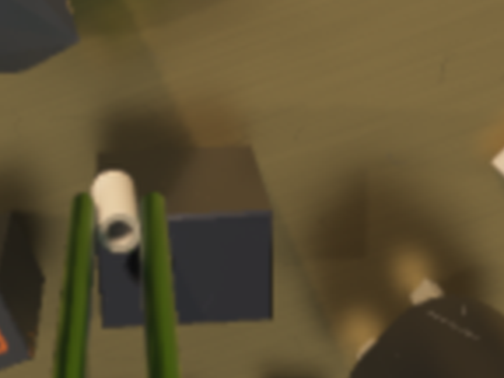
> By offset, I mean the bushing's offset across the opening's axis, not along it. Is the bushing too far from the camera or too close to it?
Too close to the camera, by 21.7 mm.
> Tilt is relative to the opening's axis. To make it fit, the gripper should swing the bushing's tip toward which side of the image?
Right
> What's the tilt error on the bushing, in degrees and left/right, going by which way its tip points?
4° left
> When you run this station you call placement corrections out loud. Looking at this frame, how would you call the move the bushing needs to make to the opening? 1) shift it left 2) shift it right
2
